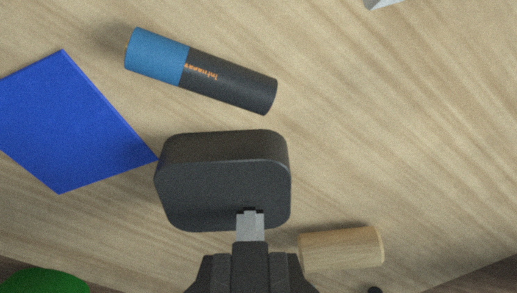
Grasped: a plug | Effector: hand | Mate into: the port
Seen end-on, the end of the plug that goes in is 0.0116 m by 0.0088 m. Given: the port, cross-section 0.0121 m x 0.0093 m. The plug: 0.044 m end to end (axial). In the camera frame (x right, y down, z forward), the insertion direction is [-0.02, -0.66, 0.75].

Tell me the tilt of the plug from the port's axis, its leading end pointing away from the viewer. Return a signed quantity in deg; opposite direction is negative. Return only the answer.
0
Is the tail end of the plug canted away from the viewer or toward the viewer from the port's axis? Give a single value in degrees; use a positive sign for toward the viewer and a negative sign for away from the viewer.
0
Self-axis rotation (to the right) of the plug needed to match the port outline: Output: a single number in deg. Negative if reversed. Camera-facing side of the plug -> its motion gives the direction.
-2
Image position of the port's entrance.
(249, 214)
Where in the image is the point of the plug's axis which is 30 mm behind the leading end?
(250, 284)
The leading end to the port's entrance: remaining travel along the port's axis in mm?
2.6 mm
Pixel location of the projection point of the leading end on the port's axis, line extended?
(249, 219)
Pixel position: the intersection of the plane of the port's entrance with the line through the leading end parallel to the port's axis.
(250, 213)
